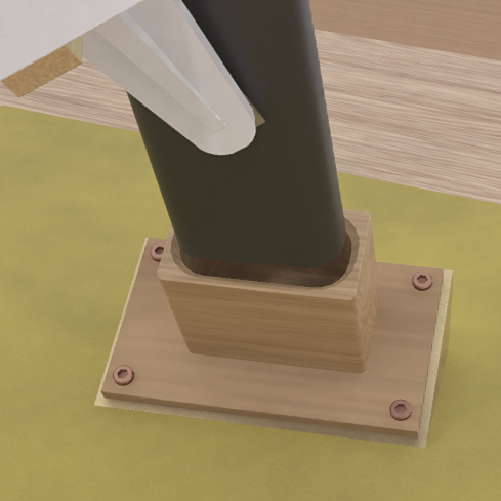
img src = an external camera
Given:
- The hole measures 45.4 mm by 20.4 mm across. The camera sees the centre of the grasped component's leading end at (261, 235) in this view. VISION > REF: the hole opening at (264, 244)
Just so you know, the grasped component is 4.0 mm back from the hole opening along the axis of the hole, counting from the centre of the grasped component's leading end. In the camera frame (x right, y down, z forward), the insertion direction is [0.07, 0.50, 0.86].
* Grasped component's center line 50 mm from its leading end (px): (225, 92)
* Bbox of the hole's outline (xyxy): [178, 206, 351, 283]
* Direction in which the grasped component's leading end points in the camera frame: [0.09, 0.59, 0.80]
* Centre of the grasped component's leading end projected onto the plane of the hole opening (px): (263, 244)

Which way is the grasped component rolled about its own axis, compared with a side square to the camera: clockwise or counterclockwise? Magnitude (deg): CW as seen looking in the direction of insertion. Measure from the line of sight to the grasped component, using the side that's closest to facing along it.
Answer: Clockwise, 23.8°

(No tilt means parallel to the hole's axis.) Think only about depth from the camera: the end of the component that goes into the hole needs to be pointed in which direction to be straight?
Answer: Away from the camera

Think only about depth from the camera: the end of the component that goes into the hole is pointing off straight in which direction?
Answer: Toward the camera

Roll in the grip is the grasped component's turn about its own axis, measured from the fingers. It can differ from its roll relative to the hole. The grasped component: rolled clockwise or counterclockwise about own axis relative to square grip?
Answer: Clockwise
